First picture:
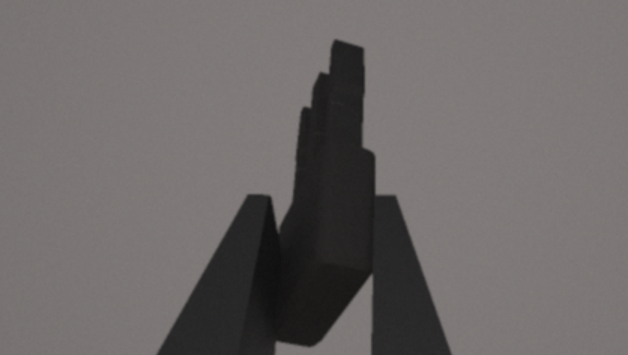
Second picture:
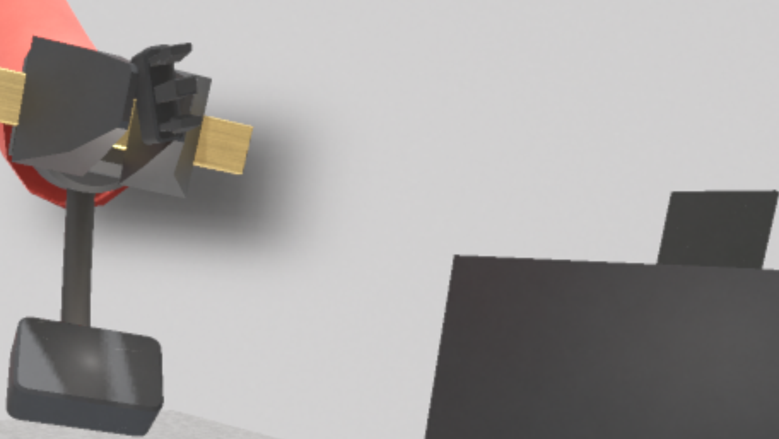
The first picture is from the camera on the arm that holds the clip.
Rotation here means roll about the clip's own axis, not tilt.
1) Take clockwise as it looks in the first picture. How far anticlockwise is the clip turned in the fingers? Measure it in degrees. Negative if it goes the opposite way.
-22
